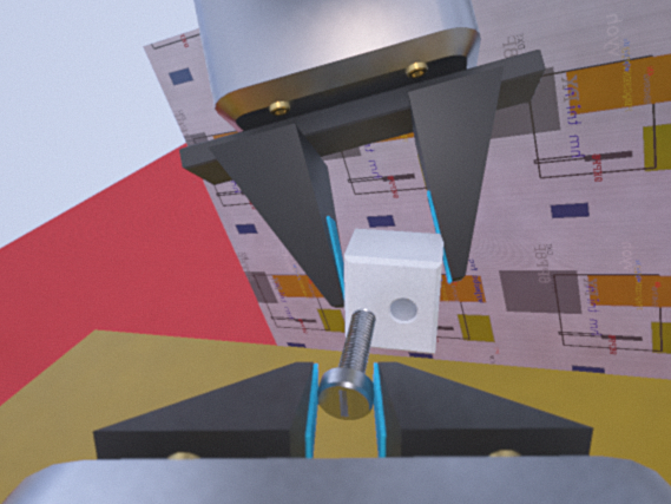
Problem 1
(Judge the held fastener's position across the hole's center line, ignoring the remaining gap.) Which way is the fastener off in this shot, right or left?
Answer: It's off to the left.

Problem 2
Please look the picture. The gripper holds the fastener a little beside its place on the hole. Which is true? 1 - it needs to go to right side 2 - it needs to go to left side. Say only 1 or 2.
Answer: 1

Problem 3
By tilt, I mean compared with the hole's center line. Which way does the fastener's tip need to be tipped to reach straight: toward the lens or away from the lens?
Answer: Away from the lens, by 8°.
